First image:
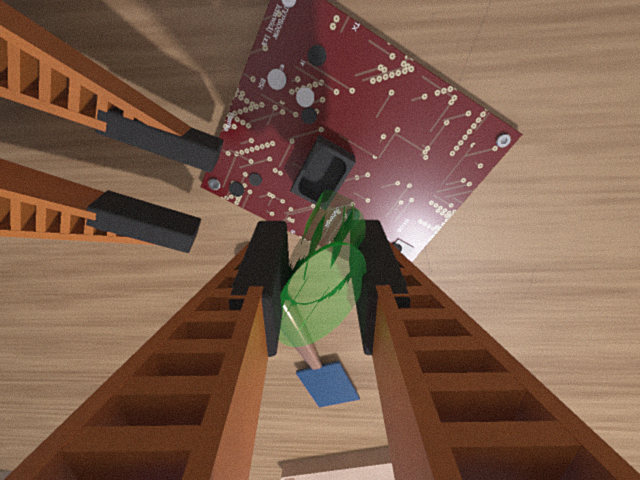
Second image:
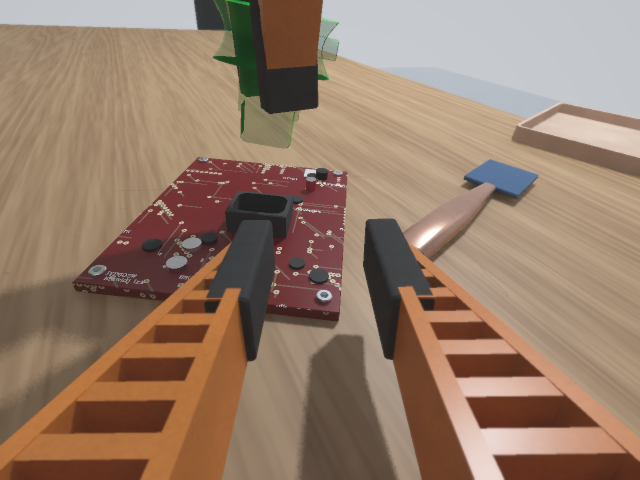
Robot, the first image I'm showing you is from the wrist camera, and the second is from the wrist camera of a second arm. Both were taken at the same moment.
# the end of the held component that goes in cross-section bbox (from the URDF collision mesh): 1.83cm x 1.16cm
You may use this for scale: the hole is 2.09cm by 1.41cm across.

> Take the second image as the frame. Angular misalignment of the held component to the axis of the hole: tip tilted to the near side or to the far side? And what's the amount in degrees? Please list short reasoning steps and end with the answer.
Tip at [266, 140]
10 mm back along its center line: [268, 113]
If it were straight, that would be at [265, 112]
The difference has a component of 0.2 px to the near side
At about 0.81 px/mm, that's 0.2 / 0.81 = 0.2 mm
Its tail end leans asin(0.2 / 10) = 1° that way, so its tip points to the far side
=> far side, 1 deg

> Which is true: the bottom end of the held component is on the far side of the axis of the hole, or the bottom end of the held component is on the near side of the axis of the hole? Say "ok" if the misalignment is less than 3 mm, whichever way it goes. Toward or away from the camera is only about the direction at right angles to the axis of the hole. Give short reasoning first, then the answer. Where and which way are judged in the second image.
The second image: tip at [266, 140], hole at [260, 202]
The first image: tip at [329, 214], hole at [321, 177]
Let g be the gap along the axis, d the offset away from the second image's camera, and s the offset to the right in the second image
s ≈ 3.2 mm
In the second image it looks 23.5 mm out along the axis: 0.86 g + 0.5 d - 0.01 s = 23.5
In the first image it looks 4.5 mm across the axis (right is positive): 0.99 d - 0.12 s = 4.5
Solving: g = 24.5 mm, d = 4.9 mm
=> far side

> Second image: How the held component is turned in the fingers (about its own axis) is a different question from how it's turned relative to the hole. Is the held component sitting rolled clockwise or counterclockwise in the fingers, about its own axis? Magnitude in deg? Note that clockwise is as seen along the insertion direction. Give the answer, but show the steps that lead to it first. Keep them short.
Across its tip, its midline runs from [243, 135] to [289, 144]
Square in the fingers, that would run from [243, 139] to [288, 140]
So it's rolled about 25° clockwise
=> clockwise, 25 deg
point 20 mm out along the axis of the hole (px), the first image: [318, 197]
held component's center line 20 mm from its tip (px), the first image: [323, 249]
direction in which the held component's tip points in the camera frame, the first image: [0.11, -0.59, 0.80]
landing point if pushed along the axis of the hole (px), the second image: [268, 196]
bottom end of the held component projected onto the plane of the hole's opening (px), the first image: [331, 188]
